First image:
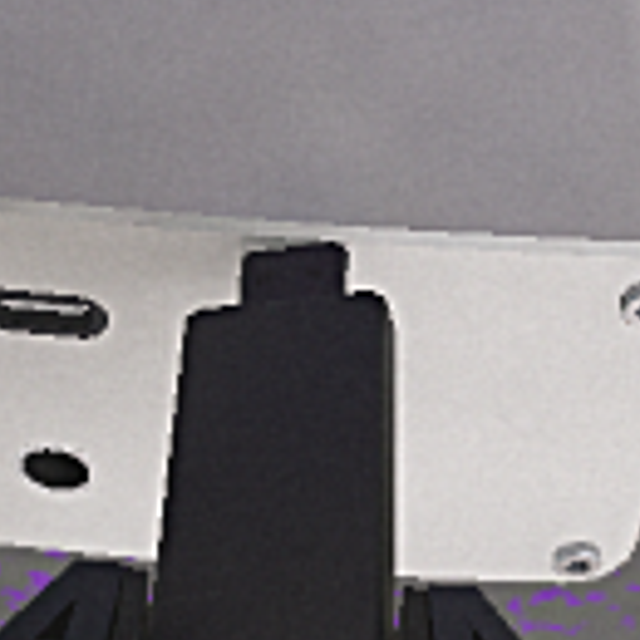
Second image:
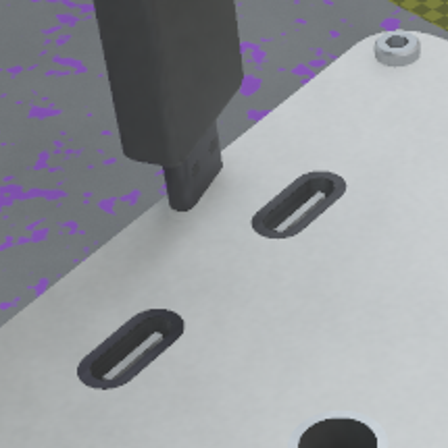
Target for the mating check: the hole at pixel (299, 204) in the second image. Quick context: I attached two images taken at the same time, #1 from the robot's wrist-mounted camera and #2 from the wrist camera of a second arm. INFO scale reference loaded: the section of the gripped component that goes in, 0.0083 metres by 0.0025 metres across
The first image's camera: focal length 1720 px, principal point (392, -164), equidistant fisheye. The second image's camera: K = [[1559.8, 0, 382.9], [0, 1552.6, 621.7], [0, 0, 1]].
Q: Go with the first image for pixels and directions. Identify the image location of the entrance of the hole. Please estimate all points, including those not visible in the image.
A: (327, 337)

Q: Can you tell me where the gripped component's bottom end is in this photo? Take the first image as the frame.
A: (295, 255)

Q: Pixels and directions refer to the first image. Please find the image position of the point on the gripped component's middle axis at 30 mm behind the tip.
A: (275, 582)

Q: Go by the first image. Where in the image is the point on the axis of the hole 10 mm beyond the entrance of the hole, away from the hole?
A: (323, 434)

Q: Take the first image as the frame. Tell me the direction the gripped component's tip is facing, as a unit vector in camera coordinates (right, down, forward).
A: [0.00, -0.52, 0.85]

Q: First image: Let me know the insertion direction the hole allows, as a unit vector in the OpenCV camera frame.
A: [0.01, -0.53, 0.85]

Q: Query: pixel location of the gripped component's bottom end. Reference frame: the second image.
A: (196, 186)

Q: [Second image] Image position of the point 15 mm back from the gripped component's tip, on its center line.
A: (172, 35)

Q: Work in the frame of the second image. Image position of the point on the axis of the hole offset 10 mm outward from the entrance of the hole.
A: (289, 106)

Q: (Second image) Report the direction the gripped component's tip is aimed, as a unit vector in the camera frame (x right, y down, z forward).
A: [0.04, 0.63, 0.77]

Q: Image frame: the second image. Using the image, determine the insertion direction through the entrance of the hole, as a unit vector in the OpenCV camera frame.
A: [0.04, 0.63, 0.78]

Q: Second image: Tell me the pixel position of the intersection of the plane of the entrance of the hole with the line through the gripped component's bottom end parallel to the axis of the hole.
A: (197, 188)

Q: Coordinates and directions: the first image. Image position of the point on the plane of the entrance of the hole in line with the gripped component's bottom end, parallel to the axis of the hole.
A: (295, 254)

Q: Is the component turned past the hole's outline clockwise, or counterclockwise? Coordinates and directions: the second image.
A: counterclockwise

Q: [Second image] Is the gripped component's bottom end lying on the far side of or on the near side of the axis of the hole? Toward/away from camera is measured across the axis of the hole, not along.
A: far side

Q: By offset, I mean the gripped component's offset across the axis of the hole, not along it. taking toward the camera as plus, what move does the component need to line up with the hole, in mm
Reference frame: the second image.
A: +4 mm

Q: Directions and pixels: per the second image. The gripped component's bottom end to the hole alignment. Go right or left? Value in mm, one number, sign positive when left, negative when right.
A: -9

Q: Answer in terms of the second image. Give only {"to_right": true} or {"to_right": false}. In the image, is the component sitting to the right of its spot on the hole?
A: {"to_right": false}

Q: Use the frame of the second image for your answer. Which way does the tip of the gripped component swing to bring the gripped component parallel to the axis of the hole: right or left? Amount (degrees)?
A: 0°

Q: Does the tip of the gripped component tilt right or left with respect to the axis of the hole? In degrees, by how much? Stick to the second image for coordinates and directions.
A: 0°
